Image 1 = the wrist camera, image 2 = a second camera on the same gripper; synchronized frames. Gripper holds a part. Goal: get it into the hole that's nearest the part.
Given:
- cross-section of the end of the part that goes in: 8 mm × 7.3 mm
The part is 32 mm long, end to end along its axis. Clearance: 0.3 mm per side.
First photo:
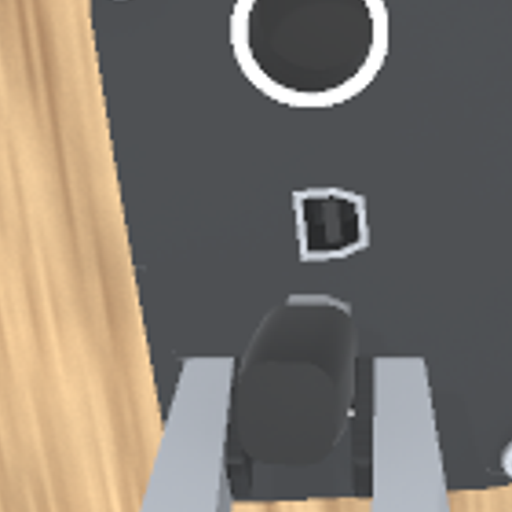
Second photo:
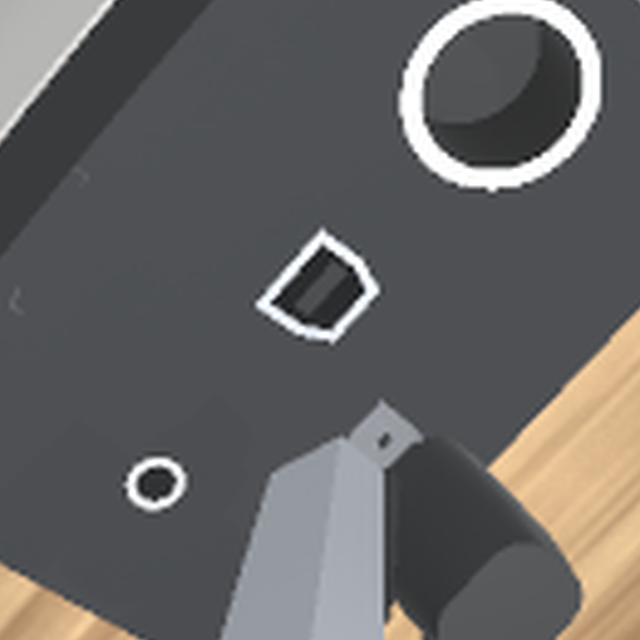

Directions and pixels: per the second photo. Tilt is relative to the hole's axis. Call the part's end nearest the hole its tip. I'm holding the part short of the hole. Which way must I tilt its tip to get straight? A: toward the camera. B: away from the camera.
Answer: A
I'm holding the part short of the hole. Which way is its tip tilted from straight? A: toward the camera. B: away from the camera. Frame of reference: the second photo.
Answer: B
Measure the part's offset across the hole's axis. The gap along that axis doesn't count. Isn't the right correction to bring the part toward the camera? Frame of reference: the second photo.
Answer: Yes
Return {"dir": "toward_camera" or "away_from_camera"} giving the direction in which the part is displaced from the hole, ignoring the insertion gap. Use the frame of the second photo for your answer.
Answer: {"dir": "away_from_camera"}
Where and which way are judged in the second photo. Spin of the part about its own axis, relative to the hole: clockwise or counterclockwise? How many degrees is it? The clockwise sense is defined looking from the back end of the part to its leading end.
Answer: 5 degrees clockwise
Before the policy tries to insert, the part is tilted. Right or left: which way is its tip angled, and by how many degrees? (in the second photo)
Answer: Left, 7 degrees
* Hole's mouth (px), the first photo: [331, 223]
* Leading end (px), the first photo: [320, 325]
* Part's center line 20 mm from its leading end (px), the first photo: [300, 377]
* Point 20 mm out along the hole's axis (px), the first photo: [321, 277]
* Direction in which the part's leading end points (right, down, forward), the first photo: [0.07, -0.37, 0.93]
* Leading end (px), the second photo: [378, 453]
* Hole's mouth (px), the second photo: [322, 292]
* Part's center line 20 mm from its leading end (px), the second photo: [456, 548]
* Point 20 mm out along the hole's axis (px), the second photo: [368, 382]
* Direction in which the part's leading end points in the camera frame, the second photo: [-0.39, -0.48, 0.79]
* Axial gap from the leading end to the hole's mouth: 29.5 mm
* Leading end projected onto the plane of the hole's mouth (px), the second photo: [308, 311]
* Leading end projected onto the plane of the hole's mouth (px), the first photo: [335, 240]
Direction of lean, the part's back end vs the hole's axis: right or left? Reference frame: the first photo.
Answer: Left
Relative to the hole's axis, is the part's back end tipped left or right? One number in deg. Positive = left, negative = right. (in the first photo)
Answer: 3
